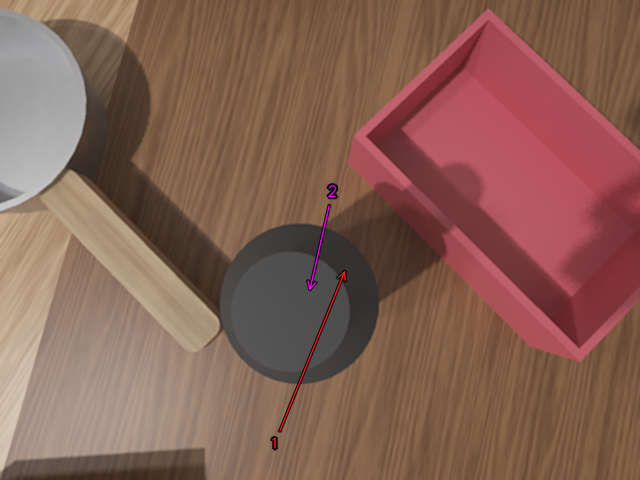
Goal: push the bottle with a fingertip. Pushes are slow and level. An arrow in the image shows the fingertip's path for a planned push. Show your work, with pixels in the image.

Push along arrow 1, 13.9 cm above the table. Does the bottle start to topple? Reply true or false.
Center of mass: (304, 297)
Path: (279, 430) to (344, 271)
The push is 13.9 cm up, and the edge of the base is 2.7 cm past the center of mass.
Tipping takes table friction over about 0.2, and most tables have more.
Answer: true
